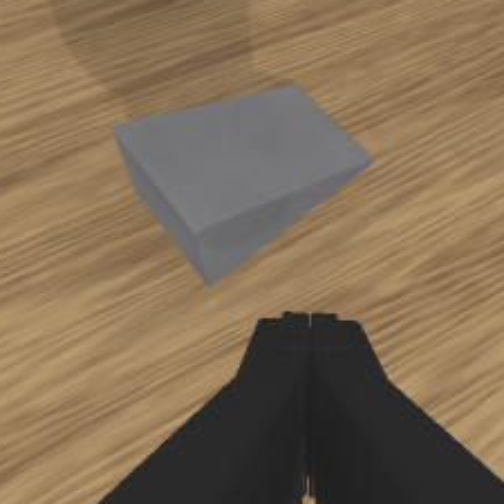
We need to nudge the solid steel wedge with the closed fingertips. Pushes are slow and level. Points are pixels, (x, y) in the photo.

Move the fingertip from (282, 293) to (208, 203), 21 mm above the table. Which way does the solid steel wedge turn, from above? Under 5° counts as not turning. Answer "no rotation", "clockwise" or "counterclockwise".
clockwise
